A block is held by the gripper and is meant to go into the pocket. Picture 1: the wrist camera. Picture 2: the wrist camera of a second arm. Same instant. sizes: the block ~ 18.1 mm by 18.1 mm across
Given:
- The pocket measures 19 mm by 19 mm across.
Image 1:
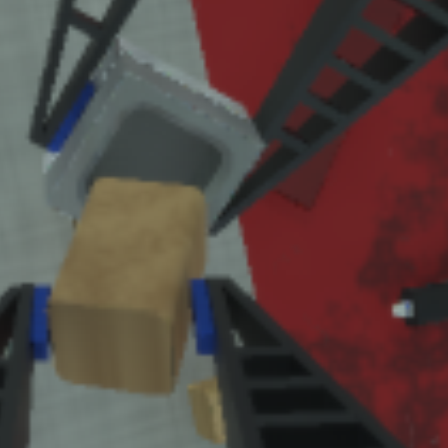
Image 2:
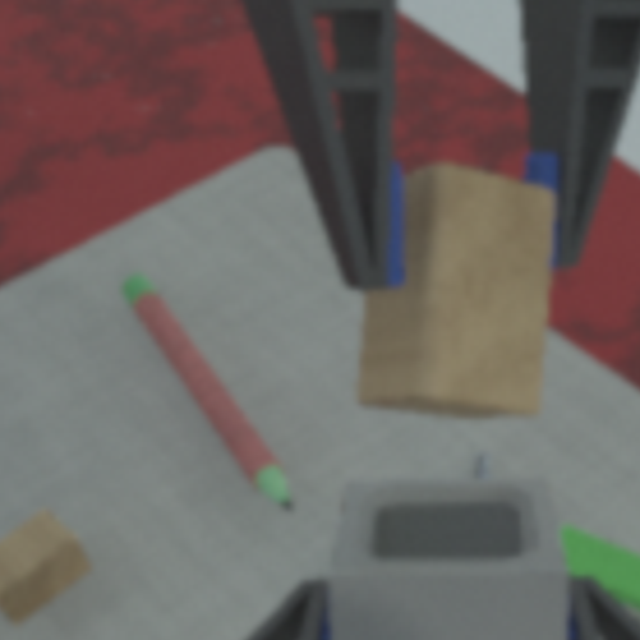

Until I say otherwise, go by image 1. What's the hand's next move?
Tilt the block's back end 20° right and 15° toward the camera, pivoting on its tip. Twist it 33° clockwise, as seen from its back end. Move the block 2.4 mm right and 2.2 mm toward the camera. Then push it straight in.
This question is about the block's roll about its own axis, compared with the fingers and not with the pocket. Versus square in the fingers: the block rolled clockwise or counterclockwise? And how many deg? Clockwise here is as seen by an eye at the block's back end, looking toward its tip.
2° counterclockwise
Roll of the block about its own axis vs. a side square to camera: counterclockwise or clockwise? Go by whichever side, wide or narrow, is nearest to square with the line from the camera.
Counterclockwise
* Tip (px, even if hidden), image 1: (150, 222)
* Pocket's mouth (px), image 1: (154, 176)
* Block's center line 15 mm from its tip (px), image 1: (130, 288)
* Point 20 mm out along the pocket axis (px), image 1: (166, 223)
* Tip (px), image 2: (446, 410)
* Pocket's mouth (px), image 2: (447, 519)
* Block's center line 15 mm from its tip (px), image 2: (455, 290)
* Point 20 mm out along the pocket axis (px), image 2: (444, 367)
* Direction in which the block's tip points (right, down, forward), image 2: [-0.07, 1.00, -0.04]
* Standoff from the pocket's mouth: 13.5 mm
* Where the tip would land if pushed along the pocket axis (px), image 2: (448, 509)
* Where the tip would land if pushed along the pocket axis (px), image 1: (143, 190)
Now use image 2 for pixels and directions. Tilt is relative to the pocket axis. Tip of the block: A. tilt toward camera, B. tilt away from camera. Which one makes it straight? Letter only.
B
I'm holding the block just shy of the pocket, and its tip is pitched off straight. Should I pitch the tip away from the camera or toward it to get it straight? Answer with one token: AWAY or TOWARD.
AWAY
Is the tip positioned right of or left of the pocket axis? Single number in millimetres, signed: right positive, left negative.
0.2
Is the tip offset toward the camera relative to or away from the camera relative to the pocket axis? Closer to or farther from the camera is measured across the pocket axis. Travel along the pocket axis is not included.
Away
